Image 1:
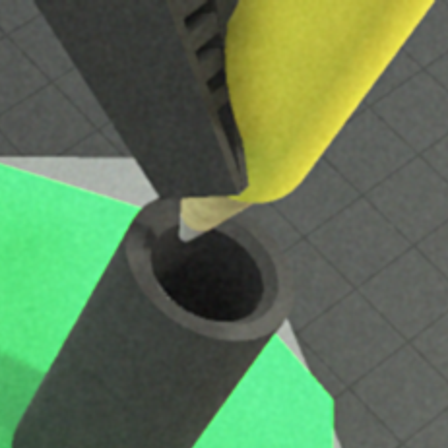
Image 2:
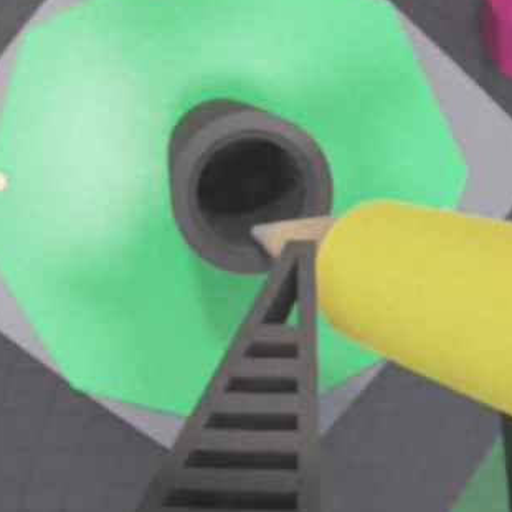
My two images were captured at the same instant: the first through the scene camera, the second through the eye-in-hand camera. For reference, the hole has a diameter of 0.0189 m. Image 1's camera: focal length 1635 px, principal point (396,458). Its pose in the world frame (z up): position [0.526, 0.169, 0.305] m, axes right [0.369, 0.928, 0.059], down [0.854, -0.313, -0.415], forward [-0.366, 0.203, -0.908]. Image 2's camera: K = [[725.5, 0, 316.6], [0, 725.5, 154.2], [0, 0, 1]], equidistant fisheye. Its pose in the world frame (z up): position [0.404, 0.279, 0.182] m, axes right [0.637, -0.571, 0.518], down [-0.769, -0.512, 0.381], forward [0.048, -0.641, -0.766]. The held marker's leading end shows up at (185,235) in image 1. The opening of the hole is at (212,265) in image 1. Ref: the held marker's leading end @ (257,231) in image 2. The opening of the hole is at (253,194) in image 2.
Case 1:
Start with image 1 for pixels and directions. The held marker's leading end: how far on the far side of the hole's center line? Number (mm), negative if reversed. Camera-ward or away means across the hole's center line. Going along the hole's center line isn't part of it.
+0.3

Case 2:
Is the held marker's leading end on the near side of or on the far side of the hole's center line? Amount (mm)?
Far side, 0.3 mm

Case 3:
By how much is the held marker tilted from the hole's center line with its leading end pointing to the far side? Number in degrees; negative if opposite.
+19

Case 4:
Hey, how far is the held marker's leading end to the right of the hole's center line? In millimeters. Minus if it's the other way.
-5.9

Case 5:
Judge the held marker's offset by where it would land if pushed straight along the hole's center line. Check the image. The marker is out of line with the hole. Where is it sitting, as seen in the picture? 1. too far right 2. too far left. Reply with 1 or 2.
2
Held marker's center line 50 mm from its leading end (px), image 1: (280,85)
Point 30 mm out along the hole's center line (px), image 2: (283,234)
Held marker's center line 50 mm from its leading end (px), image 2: (459,298)
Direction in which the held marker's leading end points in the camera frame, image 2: [-0.51, -0.06, 0.86]
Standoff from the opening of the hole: 2.1 mm
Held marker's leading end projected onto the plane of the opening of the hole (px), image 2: (255,228)
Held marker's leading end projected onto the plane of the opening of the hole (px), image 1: (180,244)
